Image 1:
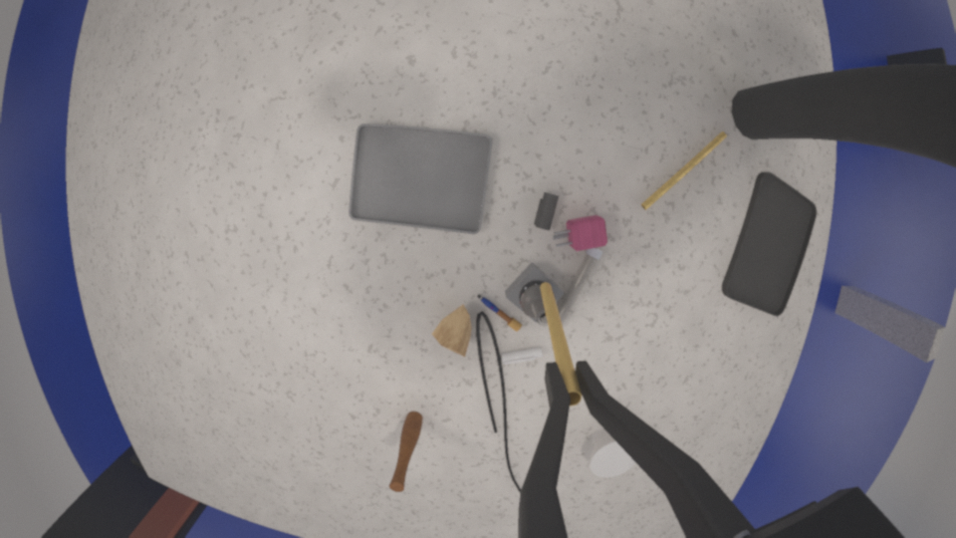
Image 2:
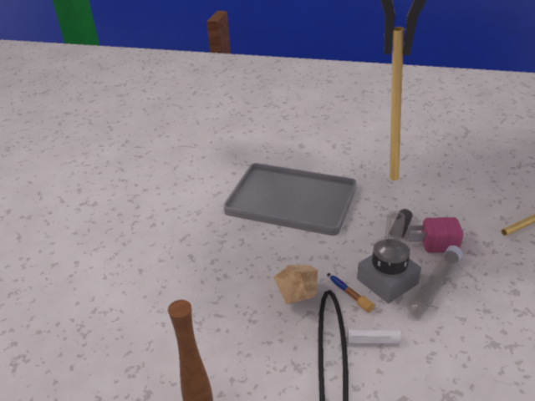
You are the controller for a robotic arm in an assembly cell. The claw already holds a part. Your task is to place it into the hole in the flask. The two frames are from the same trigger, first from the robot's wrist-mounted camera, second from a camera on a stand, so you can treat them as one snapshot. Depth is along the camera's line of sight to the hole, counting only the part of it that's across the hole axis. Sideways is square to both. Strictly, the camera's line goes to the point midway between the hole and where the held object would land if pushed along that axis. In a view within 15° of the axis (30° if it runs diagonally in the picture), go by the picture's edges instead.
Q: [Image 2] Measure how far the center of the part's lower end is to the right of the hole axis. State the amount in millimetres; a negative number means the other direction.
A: -6.1
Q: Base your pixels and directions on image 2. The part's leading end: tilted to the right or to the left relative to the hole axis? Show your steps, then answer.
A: Leading end at [394, 178]
50 mm back along its center line: [395, 133]
If it were straight, that would be at [399, 132]
The difference has a component of 4.2 px to the left
At about 1.13 px/mm, that's 4.2 / 1.13 = 3.7 mm
Its rear end leans asin(3.7 / 50) = 4° that way, so its leading end points to the right
=> right
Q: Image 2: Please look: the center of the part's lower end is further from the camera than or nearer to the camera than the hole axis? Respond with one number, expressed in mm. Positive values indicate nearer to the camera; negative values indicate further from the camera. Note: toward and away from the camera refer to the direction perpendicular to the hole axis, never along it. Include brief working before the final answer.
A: Image 2: leading end at [394, 178], hole at [396, 215]
Image 1: leading end at [545, 287], hole at [545, 318]
Let g be the gap along the axis, d the offset away from image 2's camera, and s the offset to the right in image 2
s ≈ -6.1 mm
In image 2 it looks 35.9 mm out along the axis: 0.79 g + 0.61 d = 35.9
In image 1 it looks -22.5 mm out along the axis: 0.41 g - 0.81 d + 0.42 s = -22.5
Solving: g = 19.0 mm, d = 34.2 mm
=> -34.2
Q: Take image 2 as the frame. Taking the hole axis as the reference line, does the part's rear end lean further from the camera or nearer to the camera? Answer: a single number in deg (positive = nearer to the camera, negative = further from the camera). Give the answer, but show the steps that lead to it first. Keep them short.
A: If it were straight, the part would be seen about 56° from end-on
It's seen about 54° from end-on
Its rear end leans 56 - 54 = 2° nearer to the camera, so its leading end points further from the camera
=> +2
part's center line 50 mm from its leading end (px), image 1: [551, 312]
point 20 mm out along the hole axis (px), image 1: [549, 327]
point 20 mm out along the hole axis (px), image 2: [398, 198]
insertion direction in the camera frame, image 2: [0.04, 0.79, 0.61]
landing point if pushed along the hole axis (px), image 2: [392, 194]
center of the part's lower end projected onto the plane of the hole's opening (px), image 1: [542, 280]
